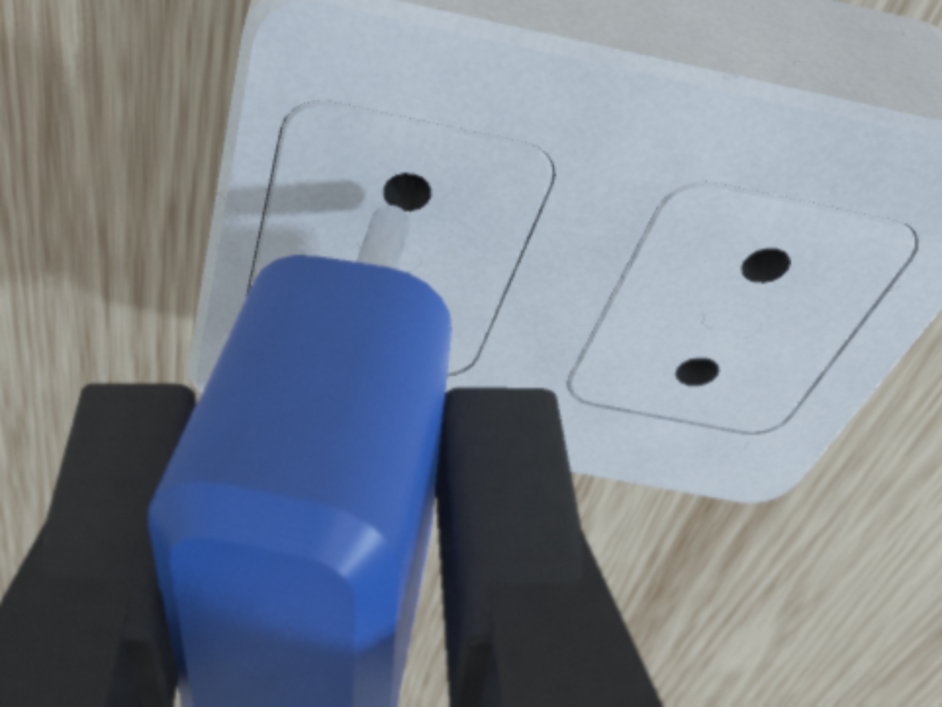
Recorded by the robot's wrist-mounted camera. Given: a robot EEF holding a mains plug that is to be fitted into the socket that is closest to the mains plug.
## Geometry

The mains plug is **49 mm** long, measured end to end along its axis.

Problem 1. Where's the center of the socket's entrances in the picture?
(387, 253)
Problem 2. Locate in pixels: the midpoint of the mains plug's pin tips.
(388, 284)
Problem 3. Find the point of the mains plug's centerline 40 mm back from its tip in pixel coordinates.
(299, 582)
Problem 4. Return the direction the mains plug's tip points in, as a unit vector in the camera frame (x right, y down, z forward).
[0.22, -0.60, 0.77]
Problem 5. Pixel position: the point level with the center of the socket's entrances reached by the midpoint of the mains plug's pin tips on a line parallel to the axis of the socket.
(390, 254)
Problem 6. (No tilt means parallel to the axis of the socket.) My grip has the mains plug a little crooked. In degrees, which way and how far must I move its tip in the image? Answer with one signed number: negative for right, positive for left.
9°
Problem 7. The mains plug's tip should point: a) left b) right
a
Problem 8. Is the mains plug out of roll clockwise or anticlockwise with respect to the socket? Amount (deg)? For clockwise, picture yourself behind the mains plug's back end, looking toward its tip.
anticlockwise, 12 degrees
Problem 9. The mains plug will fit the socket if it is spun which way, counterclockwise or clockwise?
clockwise
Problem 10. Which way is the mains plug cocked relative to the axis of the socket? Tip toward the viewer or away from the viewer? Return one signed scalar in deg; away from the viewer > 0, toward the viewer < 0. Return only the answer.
2
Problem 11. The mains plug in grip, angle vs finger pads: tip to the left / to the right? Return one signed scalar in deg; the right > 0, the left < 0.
12
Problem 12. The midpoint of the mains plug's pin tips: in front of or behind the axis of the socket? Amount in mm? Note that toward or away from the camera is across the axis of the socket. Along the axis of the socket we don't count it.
behind, 0.1 mm
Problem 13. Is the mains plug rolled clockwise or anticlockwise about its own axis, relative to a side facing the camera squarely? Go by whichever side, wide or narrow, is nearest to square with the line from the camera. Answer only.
anticlockwise
